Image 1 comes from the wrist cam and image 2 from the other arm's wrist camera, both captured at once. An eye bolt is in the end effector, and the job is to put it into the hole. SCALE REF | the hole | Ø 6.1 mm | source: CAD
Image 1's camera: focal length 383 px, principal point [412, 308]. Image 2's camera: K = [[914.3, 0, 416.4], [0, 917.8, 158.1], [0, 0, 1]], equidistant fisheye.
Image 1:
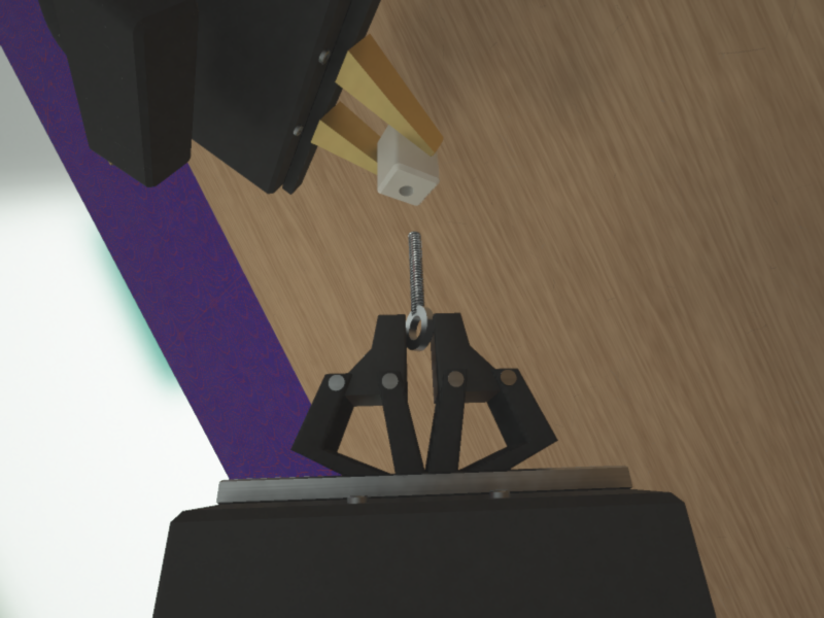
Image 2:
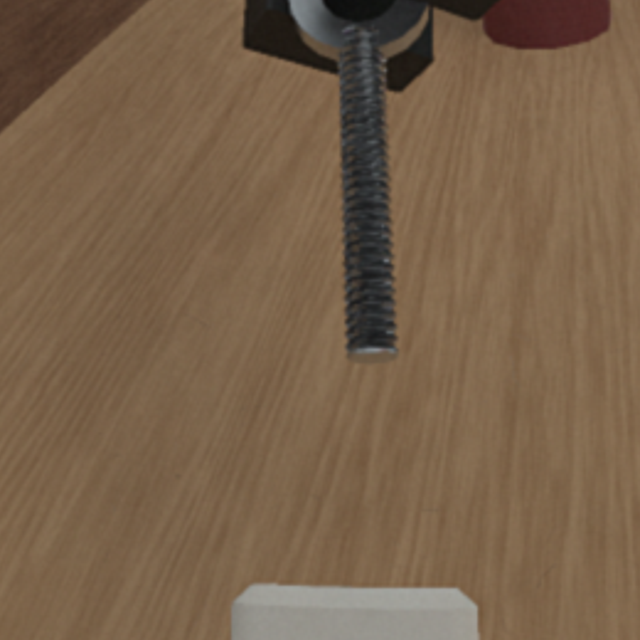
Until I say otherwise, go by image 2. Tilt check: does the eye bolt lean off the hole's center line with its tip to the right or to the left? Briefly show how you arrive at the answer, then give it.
Tip at [372, 358]
30 mm back along its center line: [362, 68]
If it were straight, that would be at [378, 72]
The difference has a component of 16.4 px to the left
At about 9.68 px/mm, that's 16.4 / 9.68 = 1.7 mm
Its back end leans asin(1.7 / 30) = 3° that way, so its tip points to the right
=> right

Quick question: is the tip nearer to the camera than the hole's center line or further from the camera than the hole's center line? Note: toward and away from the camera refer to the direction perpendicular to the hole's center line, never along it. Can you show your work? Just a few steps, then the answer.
Image 2: tip at [372, 358], hole at [378, 588]
Image 1: tip at [414, 234], hole at [406, 191]
Let g be the gap along the axis, d the offset away from image 2's camera, and s the offset to the right in image 2
s ≈ -0.7 mm
In image 2 it looks 20.5 mm out along the axis: 1.0 g = 20.5
In image 1 it looks 2.5 mm across the axis (right is positive): 0.89 d - 0.47 s = 2.5
Solving: g = 20.5 mm, d = 2.4 mm
=> further

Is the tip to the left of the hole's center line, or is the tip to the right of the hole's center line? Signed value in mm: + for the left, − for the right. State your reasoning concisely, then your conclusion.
Tip at [372, 358], hole at [378, 588]
Gap along the axis ≈ 20.5 mm
Pushed straight in, it lands at [369, 587]
Its miss has a component of 8.9 px to the left
Scale that way ≈ 11.97 px/mm
Offset = 8.9 / 11.97 = 0.7 mm
=> 0.7
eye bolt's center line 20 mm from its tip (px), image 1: [416, 279]
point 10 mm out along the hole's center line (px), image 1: [407, 211]
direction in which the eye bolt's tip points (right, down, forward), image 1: [-0.03, -0.89, 0.46]
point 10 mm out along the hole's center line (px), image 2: [379, 471]
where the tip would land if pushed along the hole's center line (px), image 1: [412, 191]

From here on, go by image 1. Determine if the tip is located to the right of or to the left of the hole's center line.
right

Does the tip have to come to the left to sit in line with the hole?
yes
